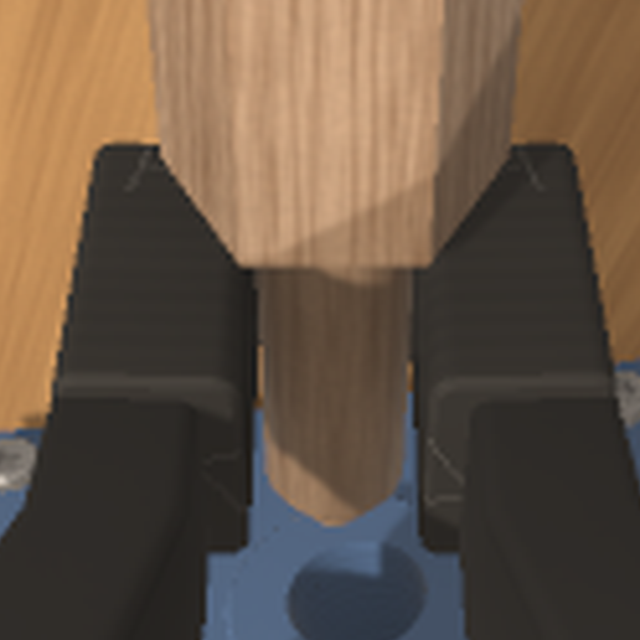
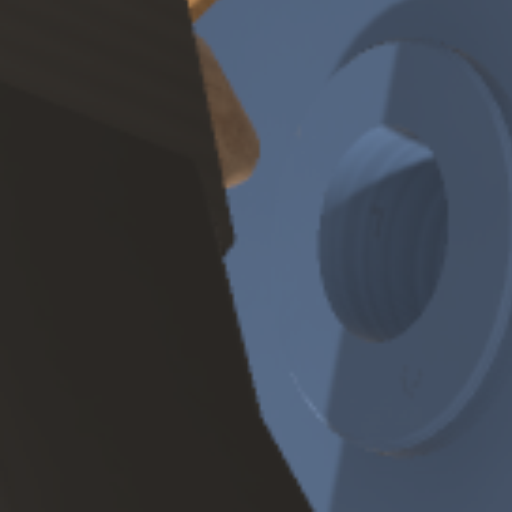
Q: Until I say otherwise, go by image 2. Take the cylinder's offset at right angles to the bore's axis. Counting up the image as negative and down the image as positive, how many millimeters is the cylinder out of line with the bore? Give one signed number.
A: -1.7 mm

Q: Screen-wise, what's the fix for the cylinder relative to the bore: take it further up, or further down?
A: Take it further down on the screen.

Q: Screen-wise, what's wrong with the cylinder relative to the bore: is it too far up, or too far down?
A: It's too far up on the screen.

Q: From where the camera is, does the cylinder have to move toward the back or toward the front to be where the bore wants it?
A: front

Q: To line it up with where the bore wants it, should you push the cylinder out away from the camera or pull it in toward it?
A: Pull in

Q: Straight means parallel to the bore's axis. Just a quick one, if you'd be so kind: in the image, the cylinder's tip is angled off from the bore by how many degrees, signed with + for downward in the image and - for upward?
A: +3°

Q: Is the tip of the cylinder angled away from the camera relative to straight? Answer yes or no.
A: yes

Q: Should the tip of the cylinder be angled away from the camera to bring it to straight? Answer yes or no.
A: no
